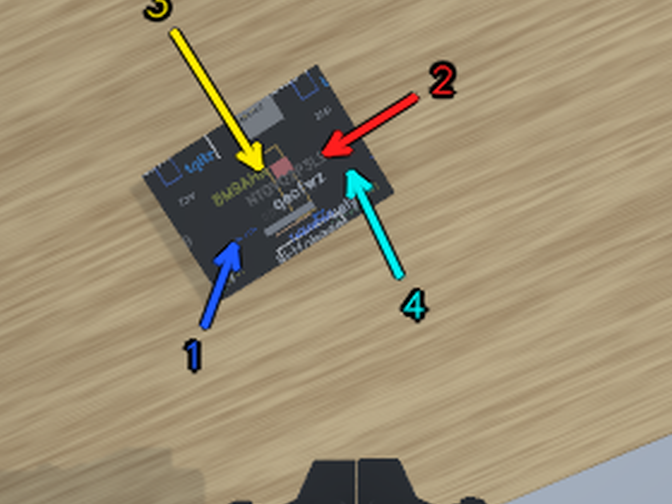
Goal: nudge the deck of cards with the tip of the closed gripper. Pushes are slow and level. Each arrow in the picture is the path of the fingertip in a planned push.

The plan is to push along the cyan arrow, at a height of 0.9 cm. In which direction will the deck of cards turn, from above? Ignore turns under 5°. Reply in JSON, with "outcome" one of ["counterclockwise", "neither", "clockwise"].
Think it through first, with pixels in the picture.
The push goes from (399, 275) to (351, 173).
In the picture, it goes mostly up.
The center of mass is at (271, 185).
The push's line passes right of the center of mass.
Pushing up, right of the center of mass, turns it counterclockwise.
Answer: {"outcome": "counterclockwise"}
